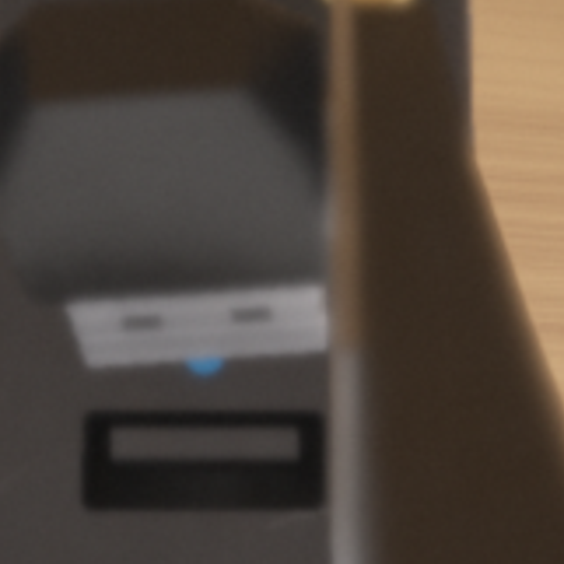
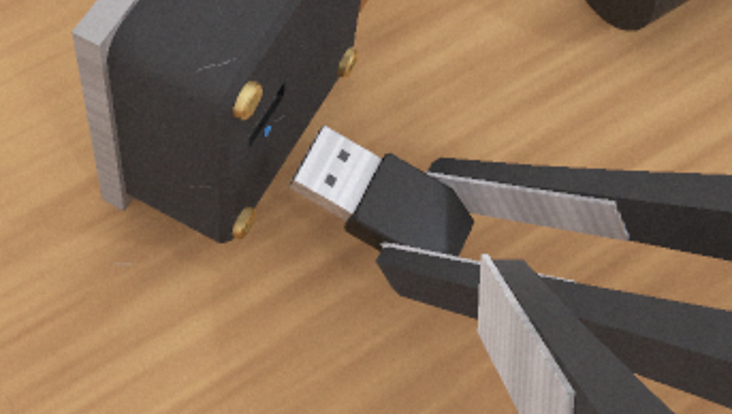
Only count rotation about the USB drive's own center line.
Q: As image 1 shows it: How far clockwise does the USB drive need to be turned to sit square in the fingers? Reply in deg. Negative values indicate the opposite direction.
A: +3
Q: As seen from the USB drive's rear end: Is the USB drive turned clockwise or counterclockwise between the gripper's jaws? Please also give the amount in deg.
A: 3° counterclockwise
